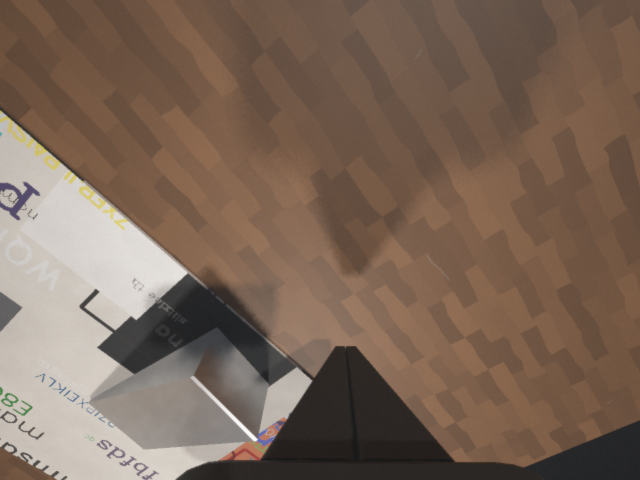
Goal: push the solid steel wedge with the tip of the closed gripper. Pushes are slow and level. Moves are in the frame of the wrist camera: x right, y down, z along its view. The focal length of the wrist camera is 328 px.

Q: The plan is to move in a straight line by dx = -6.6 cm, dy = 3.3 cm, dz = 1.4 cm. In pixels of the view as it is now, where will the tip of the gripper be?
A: (221, 408)

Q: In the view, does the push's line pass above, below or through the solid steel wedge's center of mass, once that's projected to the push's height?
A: Through it

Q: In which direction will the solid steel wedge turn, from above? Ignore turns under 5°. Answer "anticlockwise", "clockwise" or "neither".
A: neither

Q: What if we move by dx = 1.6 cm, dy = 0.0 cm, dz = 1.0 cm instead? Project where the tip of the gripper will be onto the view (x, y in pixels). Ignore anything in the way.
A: (374, 350)

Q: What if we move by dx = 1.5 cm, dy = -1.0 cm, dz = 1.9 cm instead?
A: (370, 326)

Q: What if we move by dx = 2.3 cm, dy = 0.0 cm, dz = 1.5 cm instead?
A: (384, 347)

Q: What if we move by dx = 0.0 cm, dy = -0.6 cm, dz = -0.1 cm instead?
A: (345, 346)

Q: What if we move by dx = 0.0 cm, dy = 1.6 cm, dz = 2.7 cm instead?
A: (341, 367)
